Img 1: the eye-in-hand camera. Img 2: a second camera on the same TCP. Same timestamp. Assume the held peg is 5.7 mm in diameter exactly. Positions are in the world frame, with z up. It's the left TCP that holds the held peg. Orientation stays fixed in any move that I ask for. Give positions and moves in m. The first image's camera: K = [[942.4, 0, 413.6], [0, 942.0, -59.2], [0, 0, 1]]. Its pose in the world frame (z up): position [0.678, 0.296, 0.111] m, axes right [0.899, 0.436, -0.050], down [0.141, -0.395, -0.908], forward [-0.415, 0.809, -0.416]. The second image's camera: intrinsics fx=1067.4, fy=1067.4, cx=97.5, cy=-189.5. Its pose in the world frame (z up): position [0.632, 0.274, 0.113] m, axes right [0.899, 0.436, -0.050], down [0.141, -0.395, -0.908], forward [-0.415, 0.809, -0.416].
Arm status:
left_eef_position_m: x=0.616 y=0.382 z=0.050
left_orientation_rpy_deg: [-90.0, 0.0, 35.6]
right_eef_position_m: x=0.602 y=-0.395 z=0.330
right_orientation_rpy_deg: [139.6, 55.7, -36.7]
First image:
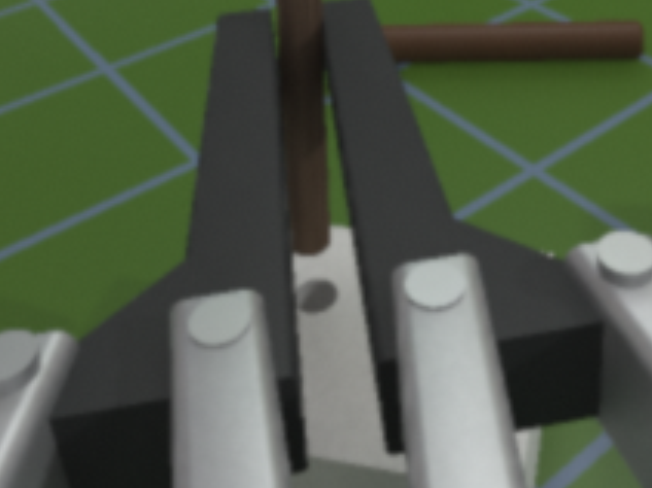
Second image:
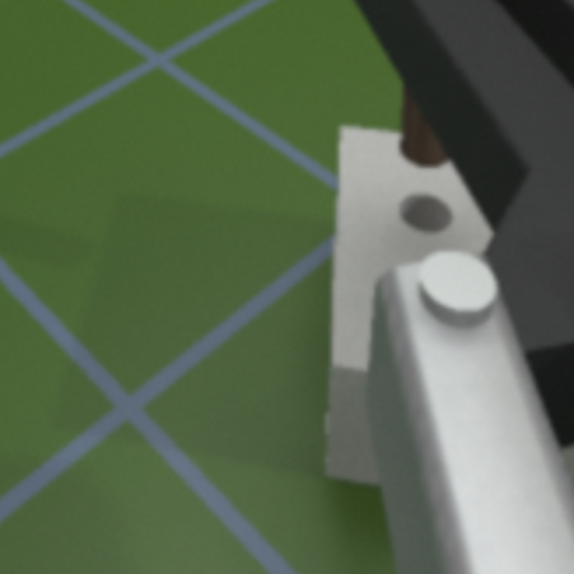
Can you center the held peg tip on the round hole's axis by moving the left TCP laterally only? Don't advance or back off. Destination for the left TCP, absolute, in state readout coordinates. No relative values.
x=0.617 y=0.381 z=0.050
